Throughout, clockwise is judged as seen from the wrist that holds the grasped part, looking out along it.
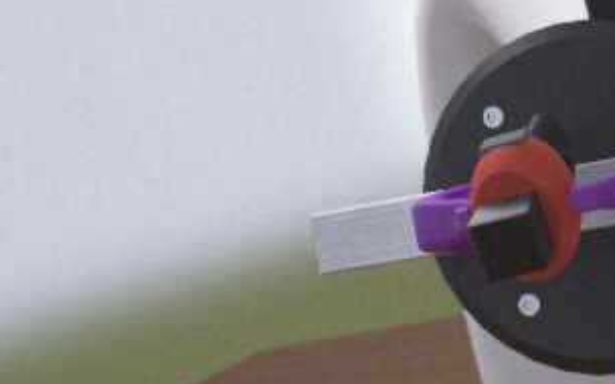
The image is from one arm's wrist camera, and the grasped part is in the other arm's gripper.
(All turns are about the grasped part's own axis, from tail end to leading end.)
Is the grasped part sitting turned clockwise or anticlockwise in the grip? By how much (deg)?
Clockwise, 4 degrees
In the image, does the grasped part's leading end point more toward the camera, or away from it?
Toward
